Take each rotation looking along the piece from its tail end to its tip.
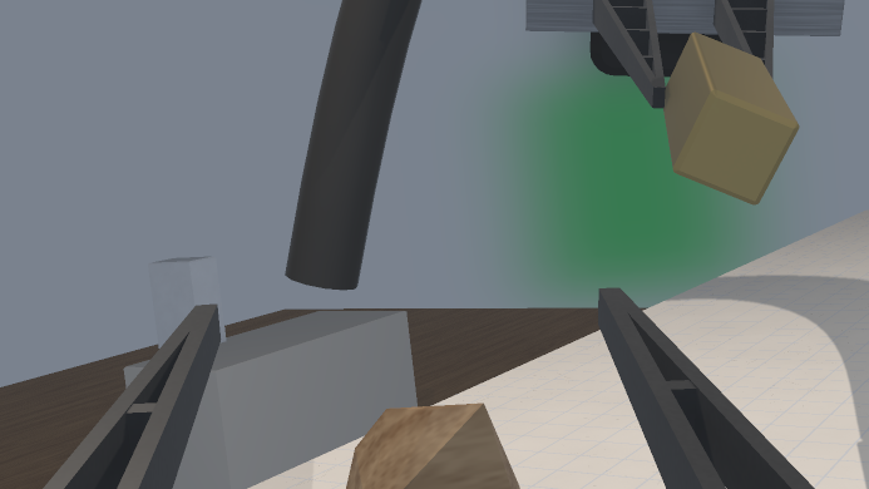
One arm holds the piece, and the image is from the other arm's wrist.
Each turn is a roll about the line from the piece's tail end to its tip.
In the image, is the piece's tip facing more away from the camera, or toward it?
toward

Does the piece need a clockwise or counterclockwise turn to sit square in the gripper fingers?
clockwise
